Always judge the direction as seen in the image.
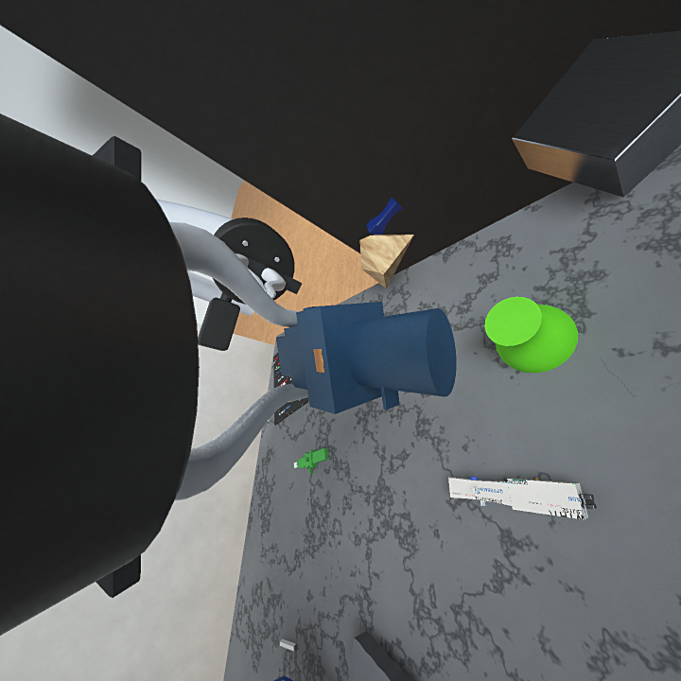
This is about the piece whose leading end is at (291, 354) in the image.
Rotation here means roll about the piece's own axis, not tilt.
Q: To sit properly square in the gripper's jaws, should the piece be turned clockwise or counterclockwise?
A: Clockwise

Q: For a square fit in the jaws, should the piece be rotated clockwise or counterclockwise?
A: Clockwise
